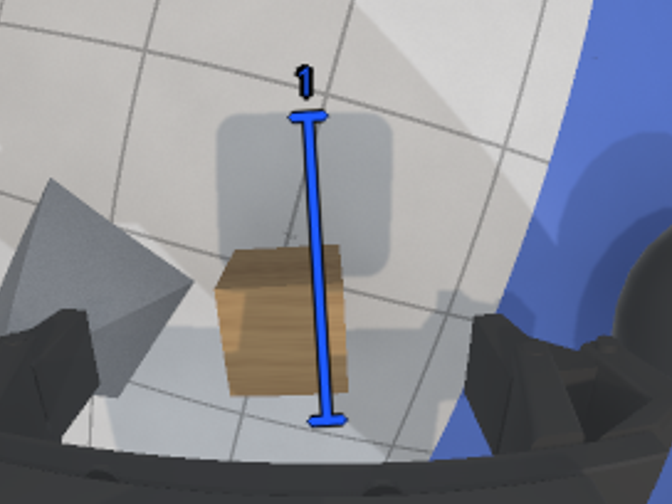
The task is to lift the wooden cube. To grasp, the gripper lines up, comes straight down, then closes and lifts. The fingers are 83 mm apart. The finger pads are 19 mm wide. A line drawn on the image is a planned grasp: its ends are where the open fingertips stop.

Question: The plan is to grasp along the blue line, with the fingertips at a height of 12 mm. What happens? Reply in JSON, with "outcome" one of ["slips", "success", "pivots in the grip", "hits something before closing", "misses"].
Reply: {"outcome": "success"}
